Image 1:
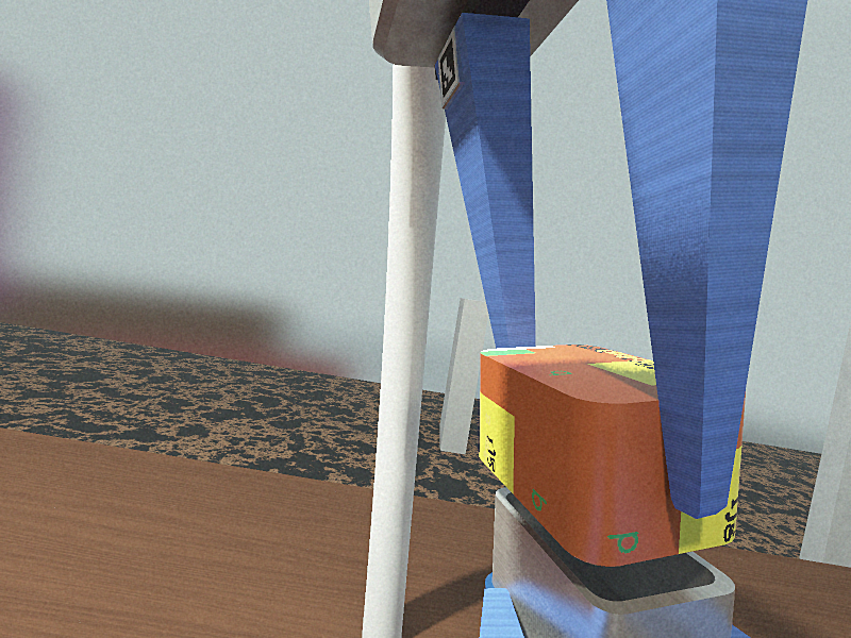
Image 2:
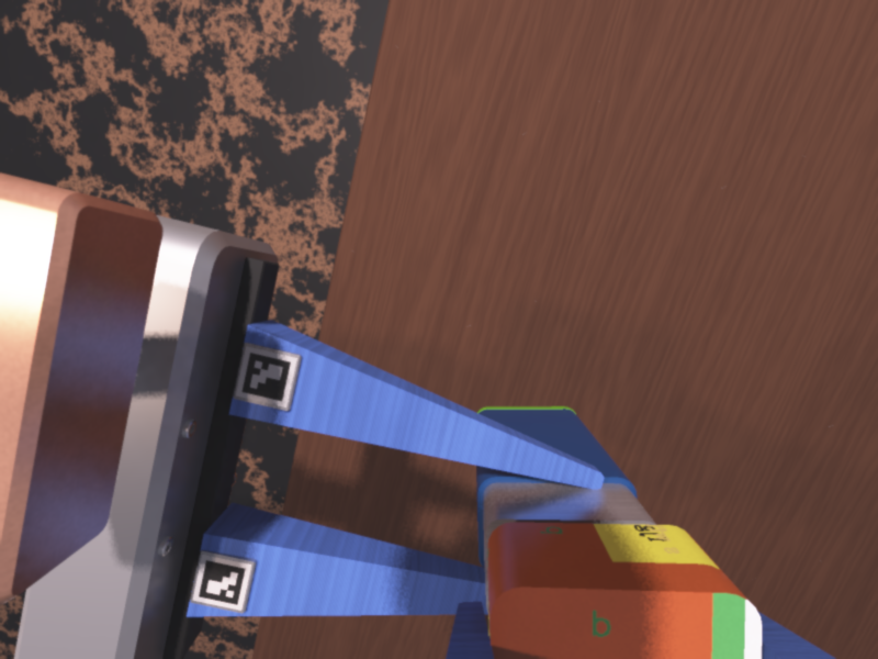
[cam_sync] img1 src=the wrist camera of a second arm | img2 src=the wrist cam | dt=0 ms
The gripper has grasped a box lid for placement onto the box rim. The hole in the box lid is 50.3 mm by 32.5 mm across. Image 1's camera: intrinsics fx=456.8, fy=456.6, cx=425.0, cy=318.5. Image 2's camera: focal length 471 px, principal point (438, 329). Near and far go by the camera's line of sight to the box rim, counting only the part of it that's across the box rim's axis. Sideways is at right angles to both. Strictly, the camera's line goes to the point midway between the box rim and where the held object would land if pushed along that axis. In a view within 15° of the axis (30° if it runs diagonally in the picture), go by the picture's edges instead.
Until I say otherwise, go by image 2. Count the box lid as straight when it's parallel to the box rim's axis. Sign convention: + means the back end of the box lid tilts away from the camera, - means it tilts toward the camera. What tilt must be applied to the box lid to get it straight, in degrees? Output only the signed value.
+2
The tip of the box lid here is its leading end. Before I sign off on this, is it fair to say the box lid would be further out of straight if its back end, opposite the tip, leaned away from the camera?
No
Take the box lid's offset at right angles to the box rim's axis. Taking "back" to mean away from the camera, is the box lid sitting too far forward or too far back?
too far forward
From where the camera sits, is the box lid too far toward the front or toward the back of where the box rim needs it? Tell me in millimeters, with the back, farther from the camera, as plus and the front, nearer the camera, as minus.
-0.6 mm
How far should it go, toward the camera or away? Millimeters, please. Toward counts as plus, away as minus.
-0.6 mm
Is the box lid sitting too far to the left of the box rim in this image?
No
